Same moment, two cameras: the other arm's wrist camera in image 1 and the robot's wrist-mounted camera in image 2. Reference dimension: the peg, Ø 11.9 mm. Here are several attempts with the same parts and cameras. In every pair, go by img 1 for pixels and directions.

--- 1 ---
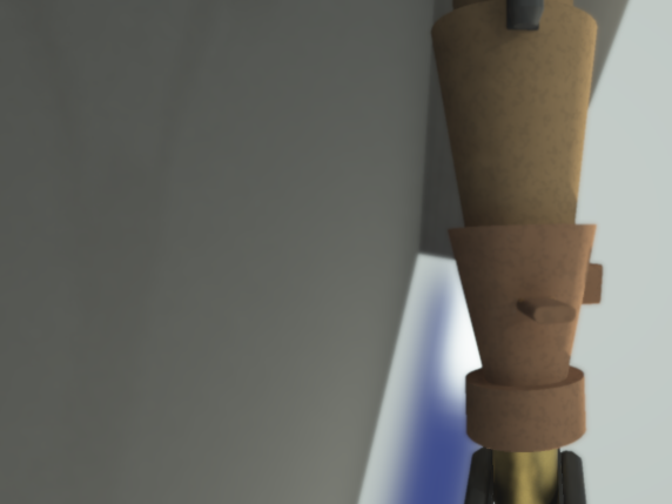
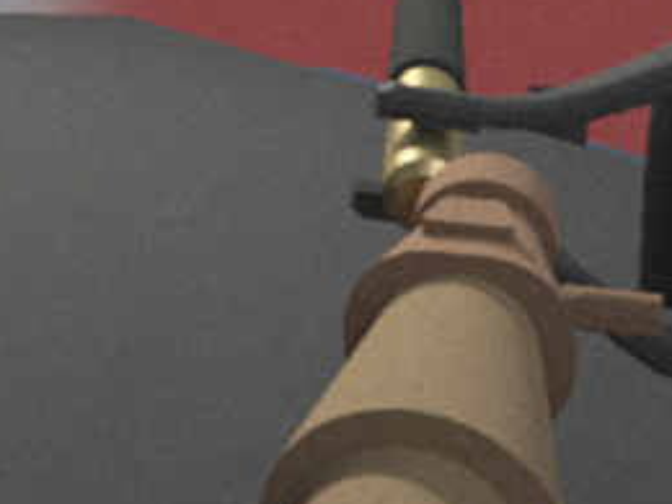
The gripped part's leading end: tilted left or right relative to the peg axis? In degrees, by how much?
Right, 1°
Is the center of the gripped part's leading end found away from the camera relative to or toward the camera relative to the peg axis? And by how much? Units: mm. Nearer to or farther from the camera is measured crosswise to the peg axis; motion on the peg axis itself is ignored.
Toward, 9.3 mm

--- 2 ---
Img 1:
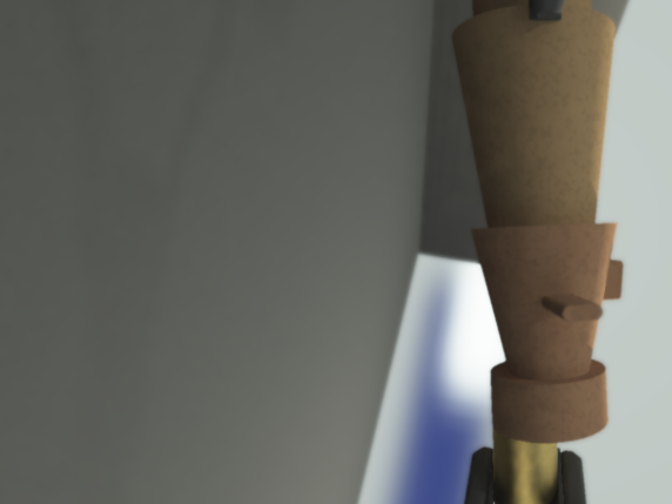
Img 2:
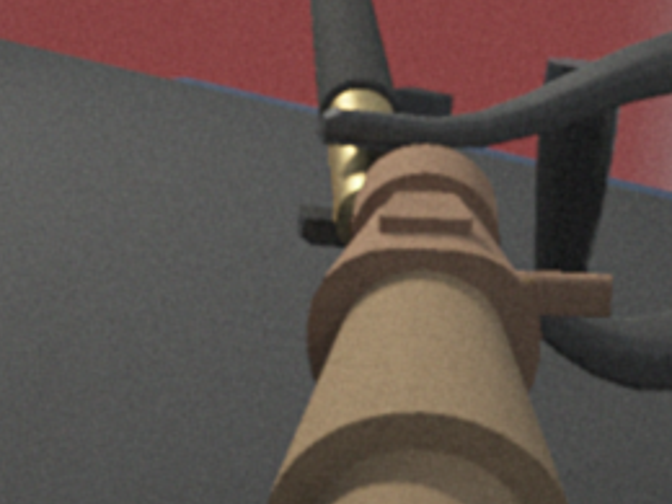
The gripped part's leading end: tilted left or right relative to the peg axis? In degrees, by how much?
Right, 2°
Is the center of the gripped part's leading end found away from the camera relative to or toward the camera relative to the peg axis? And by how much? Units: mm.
Toward, 5.9 mm

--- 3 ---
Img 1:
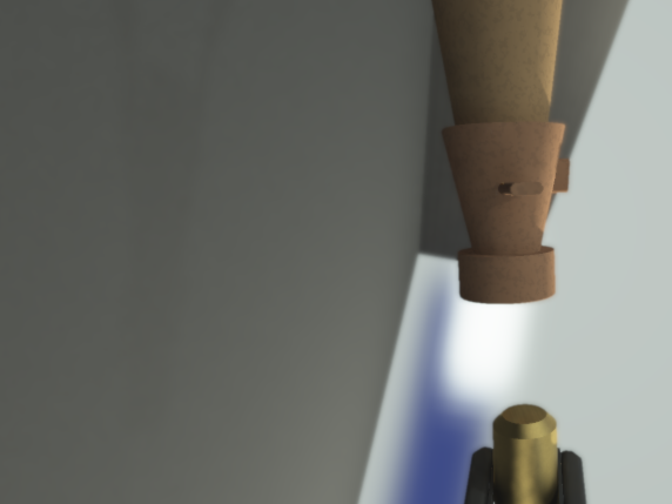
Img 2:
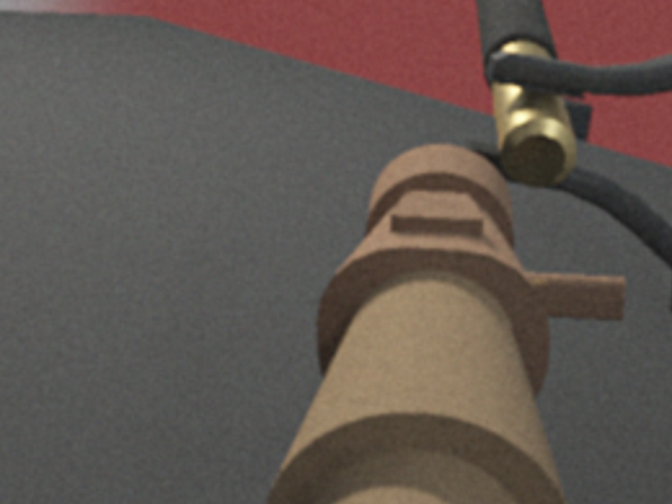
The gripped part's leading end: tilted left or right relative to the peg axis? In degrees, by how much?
Right, 1°
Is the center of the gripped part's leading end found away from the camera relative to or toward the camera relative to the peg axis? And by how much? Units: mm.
Away, 14.9 mm

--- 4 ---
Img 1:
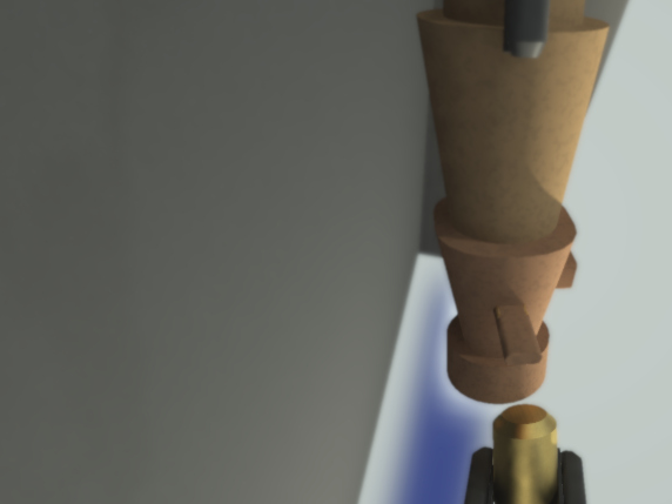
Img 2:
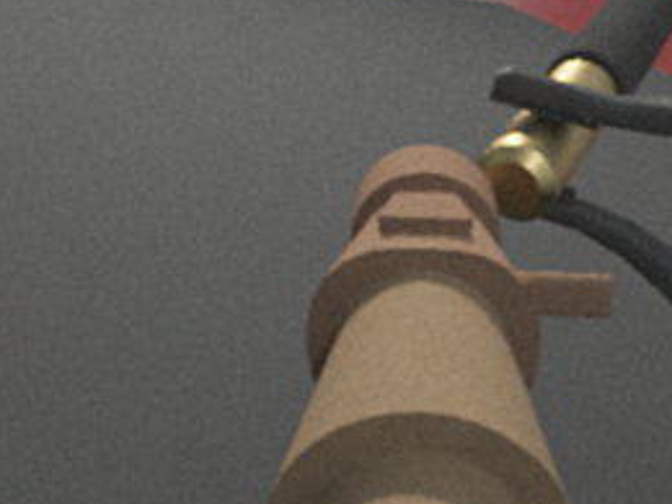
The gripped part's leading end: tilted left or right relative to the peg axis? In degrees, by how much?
Left, 4°
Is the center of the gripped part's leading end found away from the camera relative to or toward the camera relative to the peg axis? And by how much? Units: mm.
Away, 10.3 mm

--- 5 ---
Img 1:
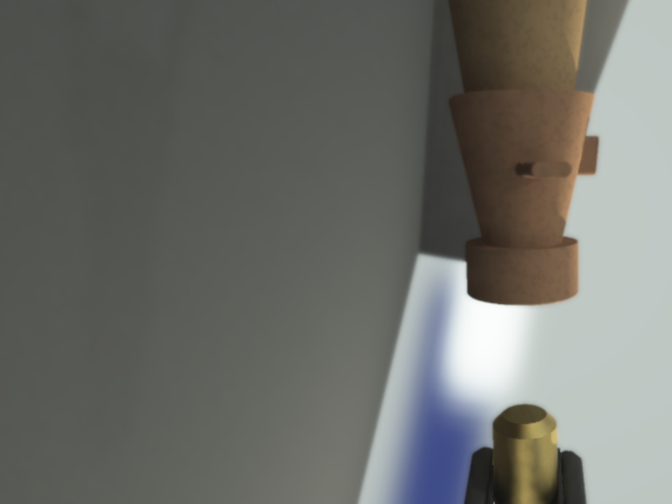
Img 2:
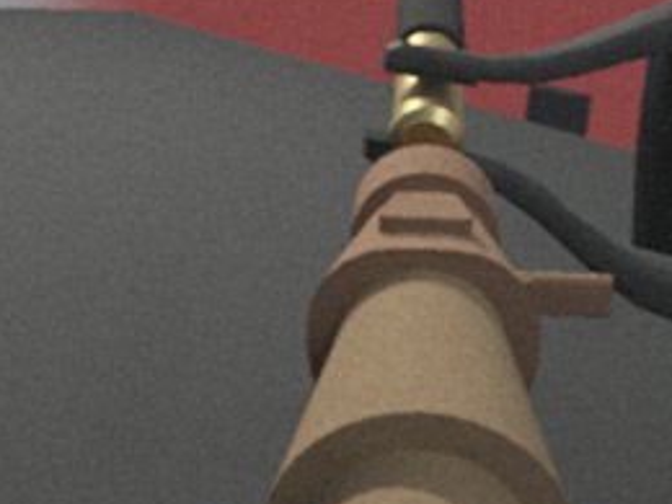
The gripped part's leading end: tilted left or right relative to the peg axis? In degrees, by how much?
0°
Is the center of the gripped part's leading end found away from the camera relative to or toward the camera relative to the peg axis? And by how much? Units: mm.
0.0 mm

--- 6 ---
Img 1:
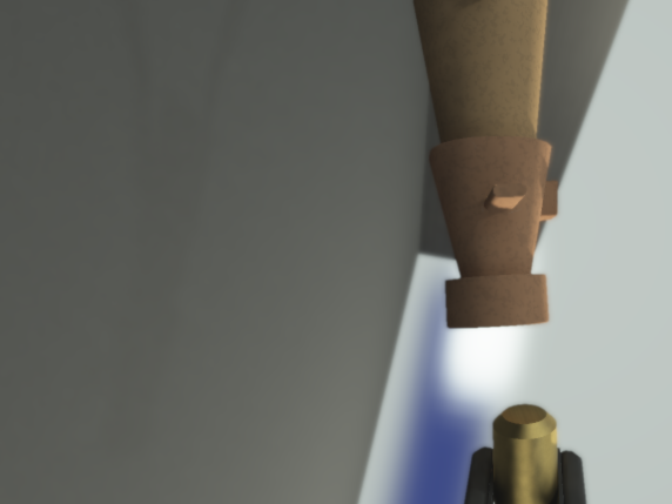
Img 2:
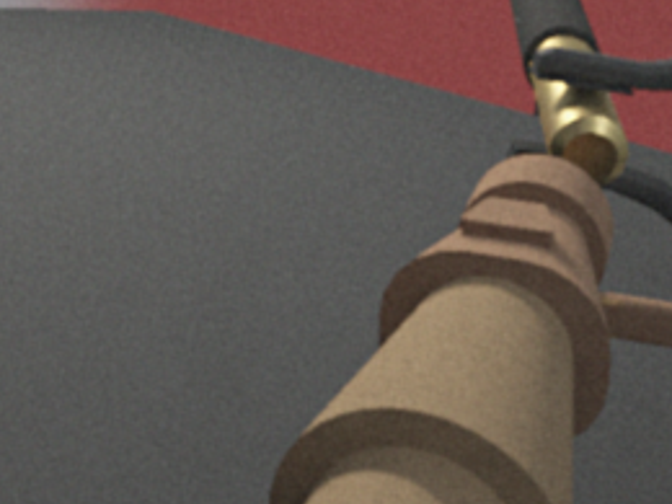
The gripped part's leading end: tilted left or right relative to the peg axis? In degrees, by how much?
Right, 2°
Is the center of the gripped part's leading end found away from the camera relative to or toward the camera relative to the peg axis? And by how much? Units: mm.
Away, 7.6 mm
